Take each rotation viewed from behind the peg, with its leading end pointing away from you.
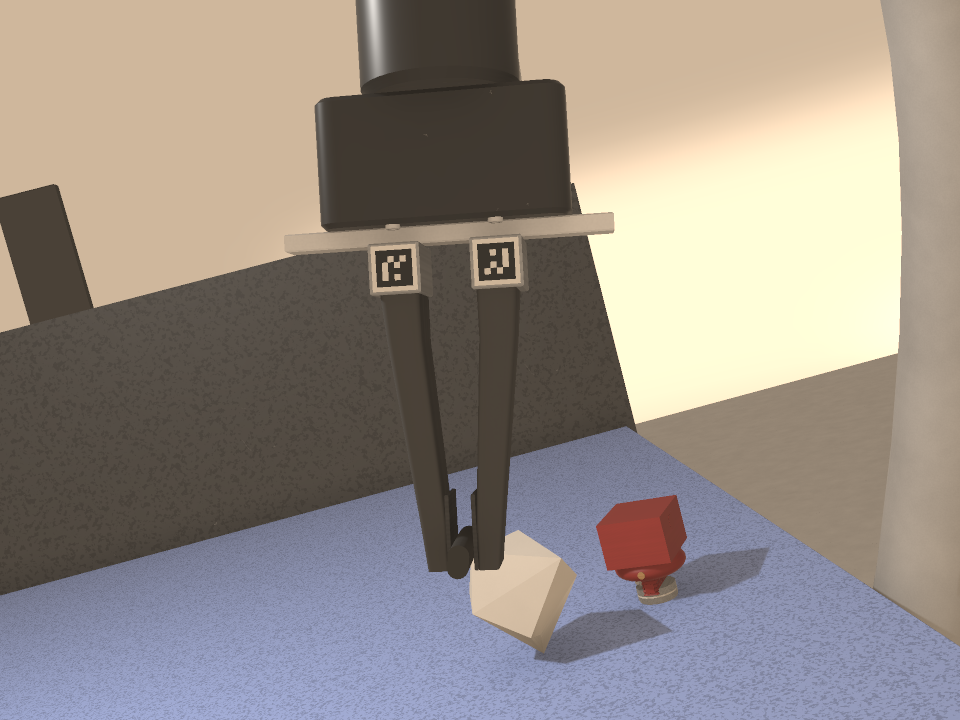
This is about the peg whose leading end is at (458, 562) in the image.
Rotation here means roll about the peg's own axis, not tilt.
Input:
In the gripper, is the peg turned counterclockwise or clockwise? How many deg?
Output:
counterclockwise, 8 degrees
